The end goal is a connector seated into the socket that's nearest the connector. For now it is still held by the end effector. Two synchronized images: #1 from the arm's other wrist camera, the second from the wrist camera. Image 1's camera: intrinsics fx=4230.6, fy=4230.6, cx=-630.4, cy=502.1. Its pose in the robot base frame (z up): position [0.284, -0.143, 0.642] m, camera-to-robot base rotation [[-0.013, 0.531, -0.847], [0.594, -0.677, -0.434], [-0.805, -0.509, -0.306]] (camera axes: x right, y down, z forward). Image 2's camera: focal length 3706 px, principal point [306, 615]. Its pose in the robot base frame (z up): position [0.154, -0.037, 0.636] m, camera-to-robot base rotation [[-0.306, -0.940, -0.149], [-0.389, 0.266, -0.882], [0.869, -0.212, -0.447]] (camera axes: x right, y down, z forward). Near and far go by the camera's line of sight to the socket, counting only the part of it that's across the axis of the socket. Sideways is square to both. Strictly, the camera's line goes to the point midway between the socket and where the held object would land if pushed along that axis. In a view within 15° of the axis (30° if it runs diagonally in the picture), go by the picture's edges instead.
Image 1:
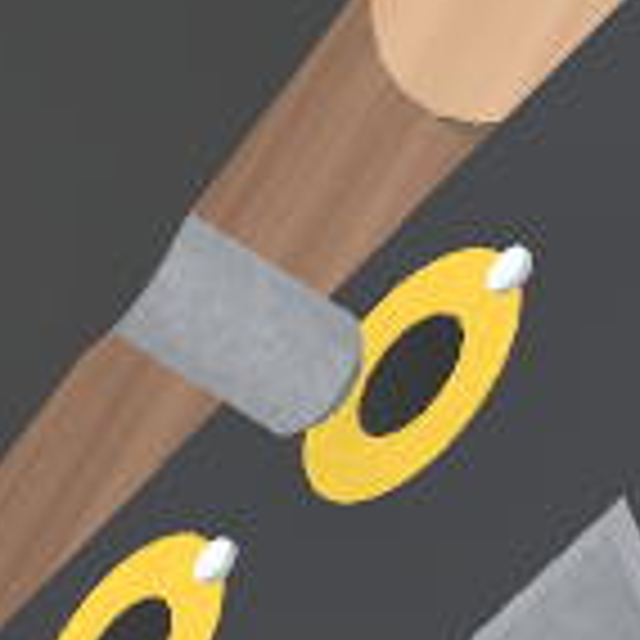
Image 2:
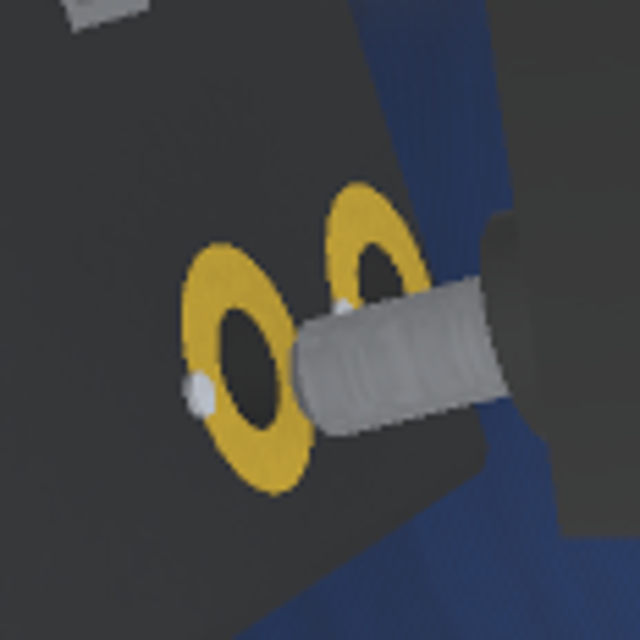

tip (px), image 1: [331, 384]
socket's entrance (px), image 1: [410, 375]
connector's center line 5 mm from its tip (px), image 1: [232, 322]
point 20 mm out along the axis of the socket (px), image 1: [23, 100]
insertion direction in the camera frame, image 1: [0.80, 0.51, 0.31]
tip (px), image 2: [306, 383]
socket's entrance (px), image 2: [248, 368]
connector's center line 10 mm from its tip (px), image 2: [506, 332]
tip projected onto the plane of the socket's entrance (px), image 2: [282, 389]
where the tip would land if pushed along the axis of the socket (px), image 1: [355, 401]
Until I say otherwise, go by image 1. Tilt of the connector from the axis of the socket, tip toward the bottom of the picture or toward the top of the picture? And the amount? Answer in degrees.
2.8 degrees up
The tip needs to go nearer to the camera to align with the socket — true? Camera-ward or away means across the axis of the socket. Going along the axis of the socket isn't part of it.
yes
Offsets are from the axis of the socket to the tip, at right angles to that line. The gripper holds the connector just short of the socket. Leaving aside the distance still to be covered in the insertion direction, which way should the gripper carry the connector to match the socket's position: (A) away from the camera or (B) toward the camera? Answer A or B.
B
